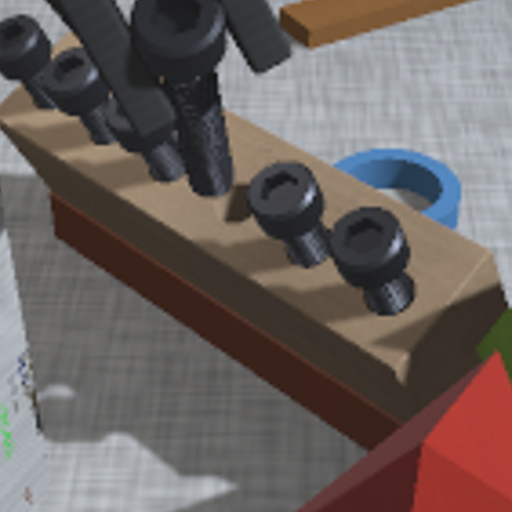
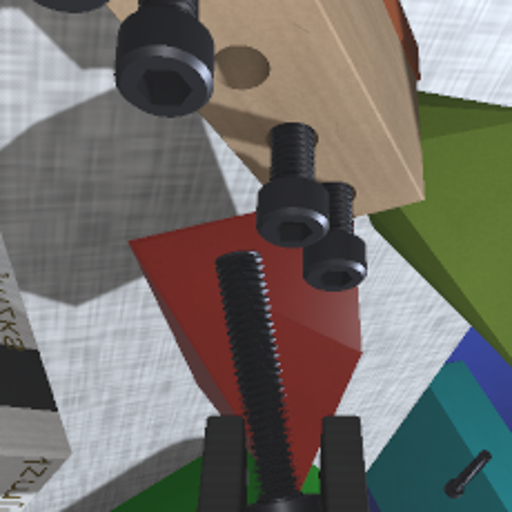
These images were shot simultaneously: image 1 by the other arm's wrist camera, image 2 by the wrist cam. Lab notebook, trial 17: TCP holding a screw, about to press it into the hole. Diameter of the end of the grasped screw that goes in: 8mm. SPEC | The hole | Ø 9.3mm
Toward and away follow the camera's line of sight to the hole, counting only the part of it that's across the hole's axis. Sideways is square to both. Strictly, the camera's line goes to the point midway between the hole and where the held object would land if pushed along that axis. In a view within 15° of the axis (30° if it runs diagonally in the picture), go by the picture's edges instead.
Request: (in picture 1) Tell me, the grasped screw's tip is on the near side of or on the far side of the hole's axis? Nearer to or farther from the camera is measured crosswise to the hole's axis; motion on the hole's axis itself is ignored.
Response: Near side
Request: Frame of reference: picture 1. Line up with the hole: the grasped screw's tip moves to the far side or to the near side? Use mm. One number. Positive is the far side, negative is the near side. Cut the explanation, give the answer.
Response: 14
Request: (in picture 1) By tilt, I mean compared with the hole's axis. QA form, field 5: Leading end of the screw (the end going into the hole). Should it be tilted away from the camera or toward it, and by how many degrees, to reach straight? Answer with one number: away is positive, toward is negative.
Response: -15°
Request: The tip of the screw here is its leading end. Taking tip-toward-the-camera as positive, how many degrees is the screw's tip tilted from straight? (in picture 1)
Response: -15 degrees
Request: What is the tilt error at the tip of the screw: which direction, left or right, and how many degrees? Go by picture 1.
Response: Left, 9°
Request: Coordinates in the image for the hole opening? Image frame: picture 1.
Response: (237, 203)
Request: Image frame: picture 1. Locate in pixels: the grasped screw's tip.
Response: (211, 178)
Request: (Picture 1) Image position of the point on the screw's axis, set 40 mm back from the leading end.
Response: (182, 41)
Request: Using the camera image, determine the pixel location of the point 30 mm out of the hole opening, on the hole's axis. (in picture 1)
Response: (178, 105)
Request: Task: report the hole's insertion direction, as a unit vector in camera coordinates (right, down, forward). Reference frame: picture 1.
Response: [0.30, 0.47, 0.83]
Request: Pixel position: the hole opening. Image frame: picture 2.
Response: (240, 68)
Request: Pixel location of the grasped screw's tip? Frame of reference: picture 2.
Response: (237, 257)
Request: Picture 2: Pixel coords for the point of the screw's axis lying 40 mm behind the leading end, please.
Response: (280, 500)
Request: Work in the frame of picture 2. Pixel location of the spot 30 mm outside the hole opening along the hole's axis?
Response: (236, 238)
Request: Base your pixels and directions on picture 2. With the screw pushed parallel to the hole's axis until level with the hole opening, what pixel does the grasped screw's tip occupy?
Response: (240, 127)
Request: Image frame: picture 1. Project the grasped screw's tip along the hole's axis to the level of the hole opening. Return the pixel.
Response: (259, 256)
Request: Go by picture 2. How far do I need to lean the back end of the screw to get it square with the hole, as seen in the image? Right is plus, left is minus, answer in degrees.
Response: -11°
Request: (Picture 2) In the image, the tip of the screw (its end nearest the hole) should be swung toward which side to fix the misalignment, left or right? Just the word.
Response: right
